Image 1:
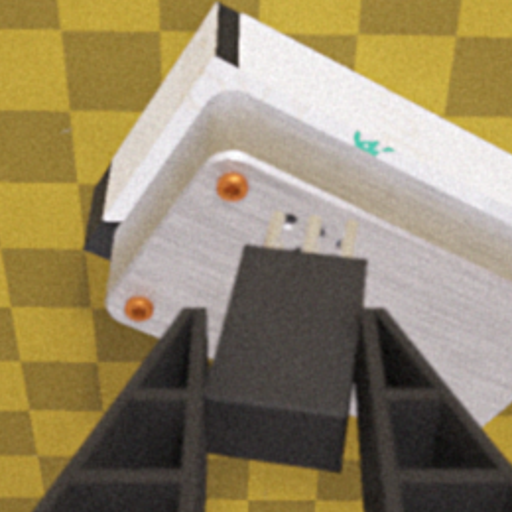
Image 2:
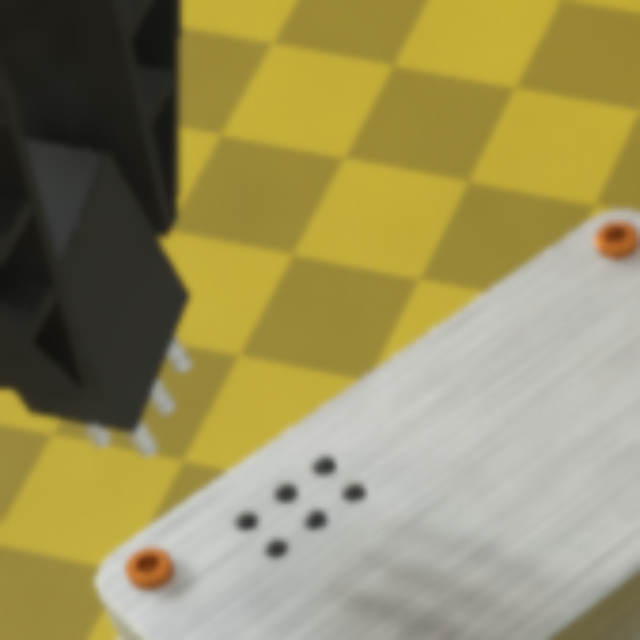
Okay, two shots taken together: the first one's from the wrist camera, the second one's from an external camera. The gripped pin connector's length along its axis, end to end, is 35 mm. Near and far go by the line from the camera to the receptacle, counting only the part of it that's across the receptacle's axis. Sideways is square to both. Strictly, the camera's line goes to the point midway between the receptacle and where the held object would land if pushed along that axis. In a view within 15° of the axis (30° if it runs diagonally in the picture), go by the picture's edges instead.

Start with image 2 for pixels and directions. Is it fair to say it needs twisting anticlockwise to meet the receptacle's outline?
No
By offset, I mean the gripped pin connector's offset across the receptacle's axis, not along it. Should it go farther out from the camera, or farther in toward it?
Farther in toward the camera, 9 mm.
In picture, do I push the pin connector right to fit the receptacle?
Yes
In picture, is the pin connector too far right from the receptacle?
No
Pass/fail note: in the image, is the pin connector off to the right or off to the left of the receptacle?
Off to the left
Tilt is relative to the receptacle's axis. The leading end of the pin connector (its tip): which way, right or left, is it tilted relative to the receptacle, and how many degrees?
Right, 5°
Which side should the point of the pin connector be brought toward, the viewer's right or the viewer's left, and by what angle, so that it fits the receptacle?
The viewer's left, 5°
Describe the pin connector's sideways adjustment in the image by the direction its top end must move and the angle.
Right, 5°
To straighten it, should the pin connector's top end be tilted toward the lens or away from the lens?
Away from the lens, 8 degrees.
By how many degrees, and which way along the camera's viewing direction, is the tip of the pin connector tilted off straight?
8° away from the camera
